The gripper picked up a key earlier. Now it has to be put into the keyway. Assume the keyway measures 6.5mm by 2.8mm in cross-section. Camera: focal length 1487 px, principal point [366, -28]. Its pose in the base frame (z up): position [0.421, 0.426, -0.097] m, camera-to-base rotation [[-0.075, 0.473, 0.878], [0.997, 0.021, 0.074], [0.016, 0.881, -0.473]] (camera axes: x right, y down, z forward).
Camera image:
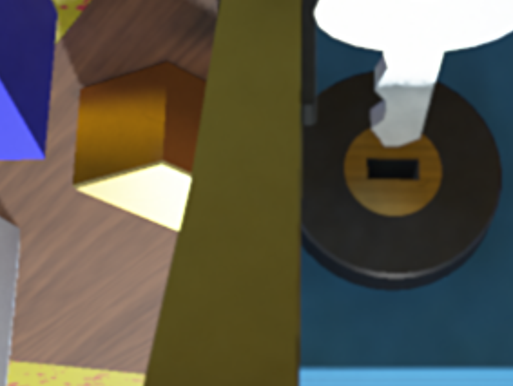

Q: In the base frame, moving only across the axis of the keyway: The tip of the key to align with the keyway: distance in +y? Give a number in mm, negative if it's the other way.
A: 1.1
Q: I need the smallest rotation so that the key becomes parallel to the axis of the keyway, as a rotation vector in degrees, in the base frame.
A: [0, -5, -2]
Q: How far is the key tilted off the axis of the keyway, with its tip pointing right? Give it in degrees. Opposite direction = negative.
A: 1
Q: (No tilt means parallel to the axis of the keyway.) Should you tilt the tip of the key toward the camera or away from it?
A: toward
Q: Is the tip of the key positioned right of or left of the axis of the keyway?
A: left
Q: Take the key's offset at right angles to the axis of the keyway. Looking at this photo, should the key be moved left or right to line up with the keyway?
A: It should be moved right.
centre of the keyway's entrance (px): [393, 169]
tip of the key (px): [391, 136]
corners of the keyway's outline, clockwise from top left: [366, 158], [419, 158], [419, 180], [366, 179]
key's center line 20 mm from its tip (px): [403, 78]
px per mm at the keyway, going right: 8.1
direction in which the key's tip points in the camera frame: [-0.05, 0.40, 0.91]
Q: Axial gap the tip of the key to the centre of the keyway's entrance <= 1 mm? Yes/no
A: no
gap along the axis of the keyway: 10.0 mm
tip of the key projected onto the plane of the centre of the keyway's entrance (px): [384, 166]
